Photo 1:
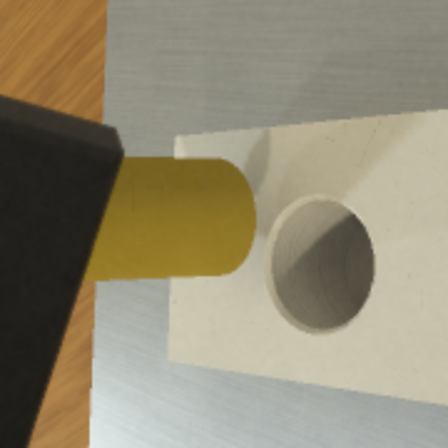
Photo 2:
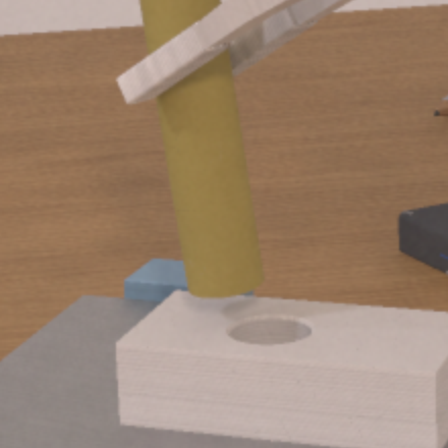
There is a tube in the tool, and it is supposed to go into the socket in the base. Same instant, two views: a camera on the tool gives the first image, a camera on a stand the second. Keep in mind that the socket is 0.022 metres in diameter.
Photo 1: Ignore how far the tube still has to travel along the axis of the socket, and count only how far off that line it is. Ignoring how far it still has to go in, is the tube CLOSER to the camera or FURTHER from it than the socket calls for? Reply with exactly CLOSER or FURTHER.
FURTHER
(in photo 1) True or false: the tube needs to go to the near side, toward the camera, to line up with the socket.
True
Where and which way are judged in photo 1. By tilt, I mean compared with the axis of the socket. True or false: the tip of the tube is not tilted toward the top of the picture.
False
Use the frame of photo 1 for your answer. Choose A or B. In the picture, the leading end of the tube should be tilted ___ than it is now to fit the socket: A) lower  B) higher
A
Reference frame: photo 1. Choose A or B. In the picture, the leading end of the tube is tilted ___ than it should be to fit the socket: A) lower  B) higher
B
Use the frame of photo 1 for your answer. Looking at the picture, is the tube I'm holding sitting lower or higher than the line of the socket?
higher
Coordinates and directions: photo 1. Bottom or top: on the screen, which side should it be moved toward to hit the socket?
bottom
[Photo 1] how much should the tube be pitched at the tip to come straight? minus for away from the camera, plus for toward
-5°
